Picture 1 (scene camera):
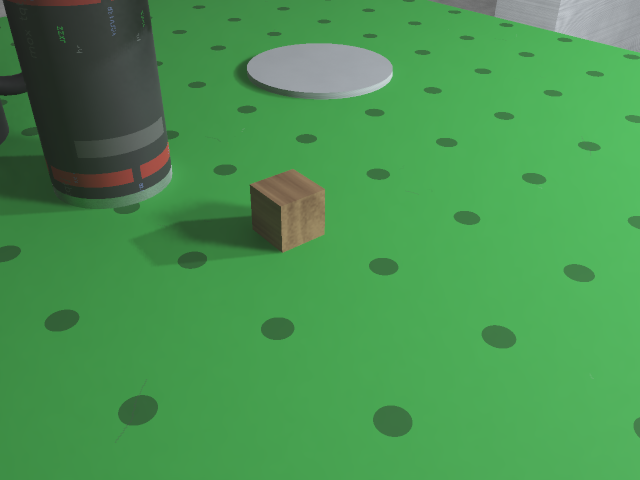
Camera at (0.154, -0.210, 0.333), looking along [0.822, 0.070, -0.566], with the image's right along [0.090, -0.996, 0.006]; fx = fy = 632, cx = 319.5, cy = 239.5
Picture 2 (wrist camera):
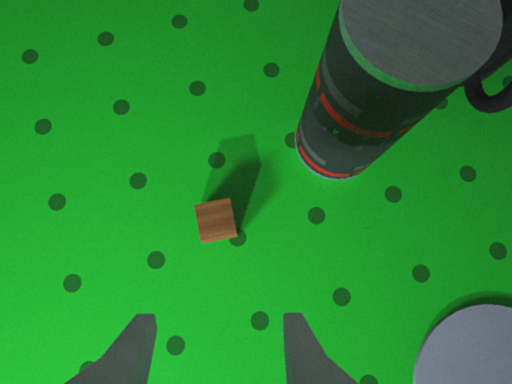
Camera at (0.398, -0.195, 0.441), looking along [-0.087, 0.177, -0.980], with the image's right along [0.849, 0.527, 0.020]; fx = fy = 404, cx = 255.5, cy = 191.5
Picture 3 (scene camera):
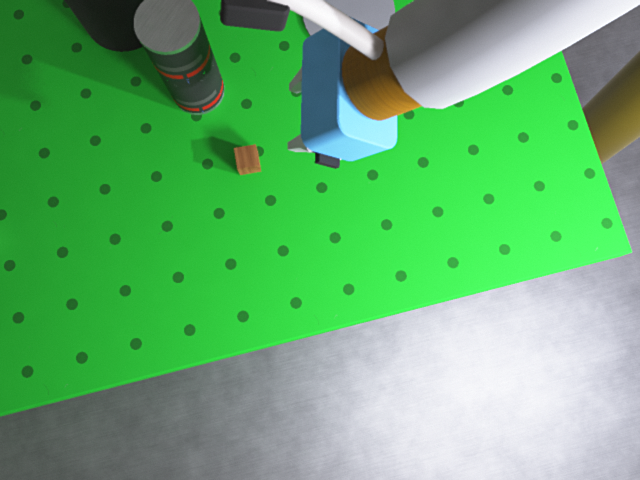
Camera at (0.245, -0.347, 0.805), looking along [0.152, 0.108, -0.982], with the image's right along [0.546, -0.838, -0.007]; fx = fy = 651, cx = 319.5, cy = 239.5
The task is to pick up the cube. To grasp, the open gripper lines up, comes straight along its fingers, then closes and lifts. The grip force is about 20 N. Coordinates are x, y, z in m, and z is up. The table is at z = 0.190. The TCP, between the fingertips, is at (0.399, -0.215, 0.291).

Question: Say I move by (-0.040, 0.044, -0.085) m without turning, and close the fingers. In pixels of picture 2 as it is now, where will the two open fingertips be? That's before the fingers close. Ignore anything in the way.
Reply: (174, 201) and (250, 201)

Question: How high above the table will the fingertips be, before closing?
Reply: 0.016 m

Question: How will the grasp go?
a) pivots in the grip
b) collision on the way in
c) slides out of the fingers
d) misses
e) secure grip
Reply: e

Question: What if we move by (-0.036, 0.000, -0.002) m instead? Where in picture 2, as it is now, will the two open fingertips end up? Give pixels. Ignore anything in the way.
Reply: (75, 267) and (198, 266)

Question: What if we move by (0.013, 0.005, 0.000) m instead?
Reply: (194, 328) and (321, 327)

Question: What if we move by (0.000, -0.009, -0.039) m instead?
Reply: (164, 328) and (265, 328)
